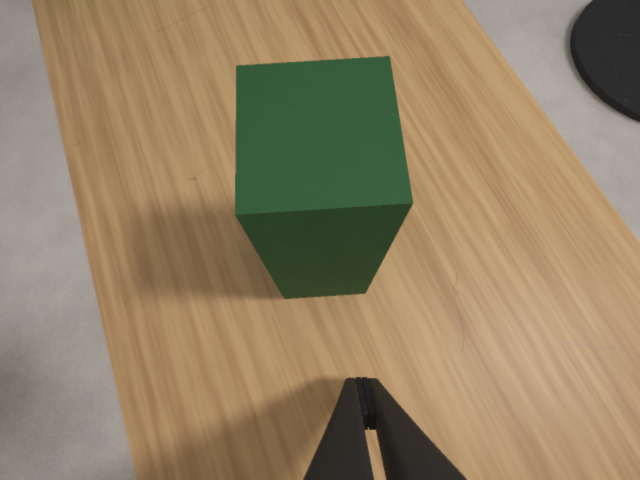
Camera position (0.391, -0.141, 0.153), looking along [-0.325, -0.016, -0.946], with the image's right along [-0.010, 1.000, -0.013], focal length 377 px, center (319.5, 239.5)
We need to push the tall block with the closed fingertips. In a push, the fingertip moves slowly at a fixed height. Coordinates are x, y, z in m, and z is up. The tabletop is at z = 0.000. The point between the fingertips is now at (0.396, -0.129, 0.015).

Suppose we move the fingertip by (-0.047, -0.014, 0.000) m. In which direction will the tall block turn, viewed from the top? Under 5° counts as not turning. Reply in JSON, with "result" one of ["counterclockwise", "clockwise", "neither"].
{"result": "neither"}
